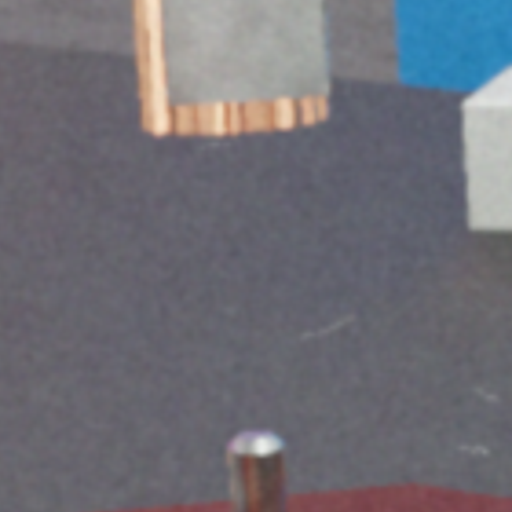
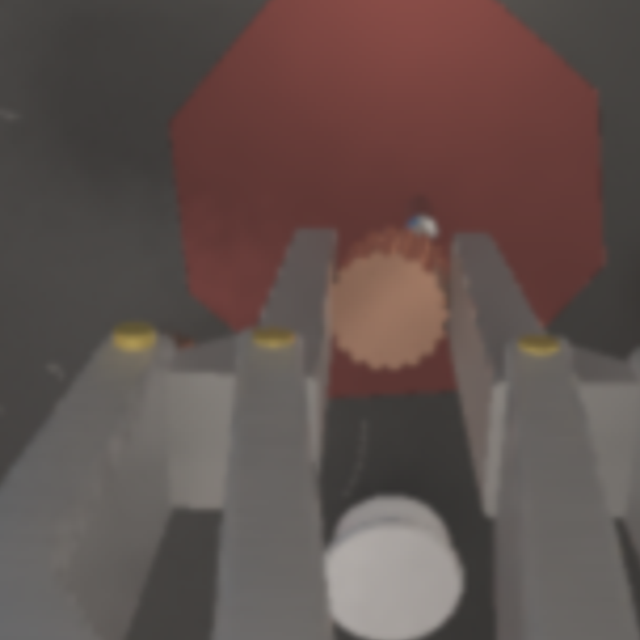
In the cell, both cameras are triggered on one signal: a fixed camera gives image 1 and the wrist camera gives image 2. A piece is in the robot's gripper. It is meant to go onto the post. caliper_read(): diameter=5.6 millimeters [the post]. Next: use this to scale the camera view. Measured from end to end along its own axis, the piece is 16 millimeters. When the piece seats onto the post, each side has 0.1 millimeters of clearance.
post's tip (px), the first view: x=255, y=435
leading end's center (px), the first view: x=234, y=122
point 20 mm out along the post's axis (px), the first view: x=242, y=242
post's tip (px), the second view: x=420, y=232
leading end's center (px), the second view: x=397, y=281
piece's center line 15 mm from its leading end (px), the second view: x=386, y=310
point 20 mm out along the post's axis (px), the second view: x=421, y=262
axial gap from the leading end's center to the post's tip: 31.4 mm
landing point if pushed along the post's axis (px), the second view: x=399, y=232
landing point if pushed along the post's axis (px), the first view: x=255, y=424
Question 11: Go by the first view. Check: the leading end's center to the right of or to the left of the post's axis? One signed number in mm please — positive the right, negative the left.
+0.1
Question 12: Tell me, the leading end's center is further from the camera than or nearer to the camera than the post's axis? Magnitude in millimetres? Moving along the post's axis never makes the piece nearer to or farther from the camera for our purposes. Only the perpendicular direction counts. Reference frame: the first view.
further, 4.1 mm
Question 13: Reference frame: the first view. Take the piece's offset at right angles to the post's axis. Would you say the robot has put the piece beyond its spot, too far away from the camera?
Yes
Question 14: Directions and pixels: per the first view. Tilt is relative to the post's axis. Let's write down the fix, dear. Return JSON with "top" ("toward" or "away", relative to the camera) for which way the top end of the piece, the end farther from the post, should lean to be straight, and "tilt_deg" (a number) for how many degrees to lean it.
{"top": "toward", "tilt_deg": 6.0}
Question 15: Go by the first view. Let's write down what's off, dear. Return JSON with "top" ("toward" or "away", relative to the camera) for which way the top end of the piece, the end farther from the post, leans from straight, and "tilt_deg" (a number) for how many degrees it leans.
{"top": "away", "tilt_deg": 6.0}
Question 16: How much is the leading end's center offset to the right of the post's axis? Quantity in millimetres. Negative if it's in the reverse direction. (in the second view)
-4.1
